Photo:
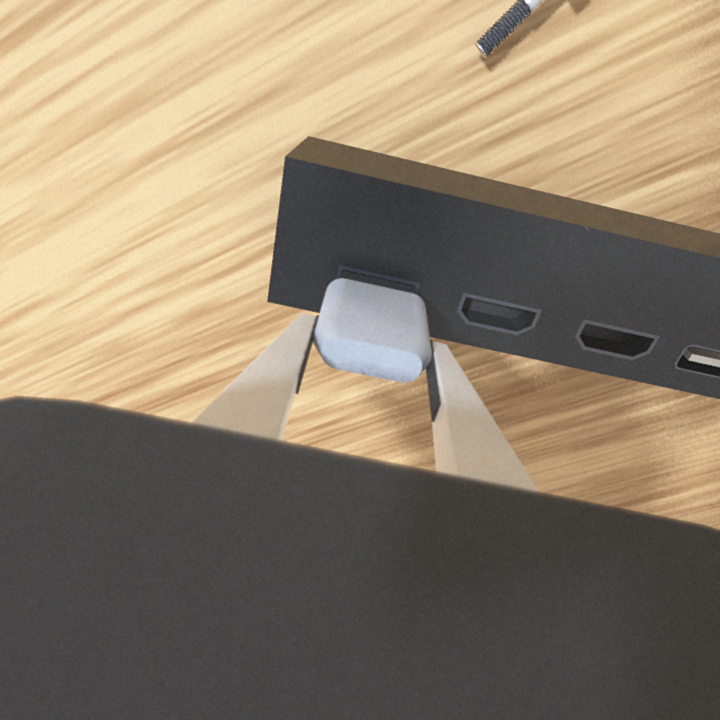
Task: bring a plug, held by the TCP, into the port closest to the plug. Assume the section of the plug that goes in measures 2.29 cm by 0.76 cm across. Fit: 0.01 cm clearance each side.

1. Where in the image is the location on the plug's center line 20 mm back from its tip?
(374, 317)
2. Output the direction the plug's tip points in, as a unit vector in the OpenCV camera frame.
[0.05, -0.51, 0.86]
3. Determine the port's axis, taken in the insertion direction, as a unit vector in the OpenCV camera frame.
[0.06, -0.51, 0.86]
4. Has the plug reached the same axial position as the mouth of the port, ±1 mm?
yes
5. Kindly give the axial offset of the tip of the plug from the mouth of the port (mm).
0
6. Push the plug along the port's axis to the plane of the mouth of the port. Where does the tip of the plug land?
(376, 289)
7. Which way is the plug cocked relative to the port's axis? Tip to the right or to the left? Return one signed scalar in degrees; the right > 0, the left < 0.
-0.1
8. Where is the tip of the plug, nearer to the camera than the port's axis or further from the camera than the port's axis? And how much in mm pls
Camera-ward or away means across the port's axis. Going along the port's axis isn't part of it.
0 mm
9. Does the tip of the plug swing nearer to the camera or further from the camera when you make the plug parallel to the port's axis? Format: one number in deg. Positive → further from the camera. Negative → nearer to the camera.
0.0
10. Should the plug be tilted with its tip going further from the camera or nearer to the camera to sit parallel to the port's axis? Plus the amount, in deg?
0.0°
